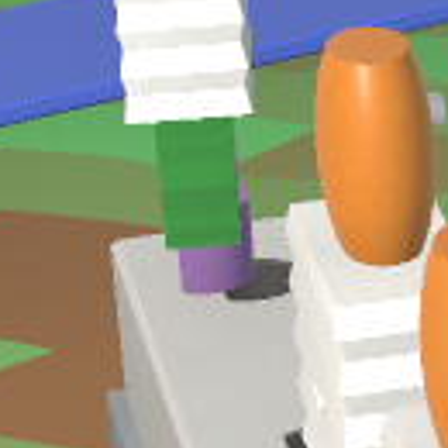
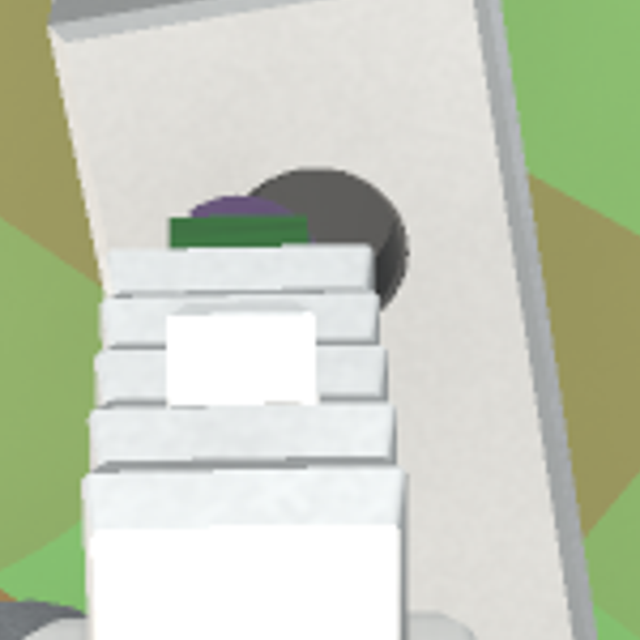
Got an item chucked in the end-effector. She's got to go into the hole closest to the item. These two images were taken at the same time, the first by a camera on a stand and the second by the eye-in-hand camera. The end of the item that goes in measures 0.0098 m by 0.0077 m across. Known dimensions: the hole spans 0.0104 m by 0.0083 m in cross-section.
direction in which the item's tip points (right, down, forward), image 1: [0.10, 0.92, 0.38]
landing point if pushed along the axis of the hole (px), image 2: (238, 260)
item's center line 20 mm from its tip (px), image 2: (243, 447)
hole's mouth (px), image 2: (315, 253)

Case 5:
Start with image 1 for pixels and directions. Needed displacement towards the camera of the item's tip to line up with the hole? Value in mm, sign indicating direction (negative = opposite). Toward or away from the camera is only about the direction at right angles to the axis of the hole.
-0.2
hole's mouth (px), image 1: (253, 279)

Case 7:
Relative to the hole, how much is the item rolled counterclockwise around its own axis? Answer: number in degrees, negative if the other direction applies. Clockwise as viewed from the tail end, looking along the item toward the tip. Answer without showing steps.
-9
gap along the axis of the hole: 0.9 mm
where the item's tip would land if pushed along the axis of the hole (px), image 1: (209, 284)
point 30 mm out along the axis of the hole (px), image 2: (343, 543)
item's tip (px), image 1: (209, 276)
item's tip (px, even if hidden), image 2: (239, 267)
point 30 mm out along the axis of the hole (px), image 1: (229, 12)
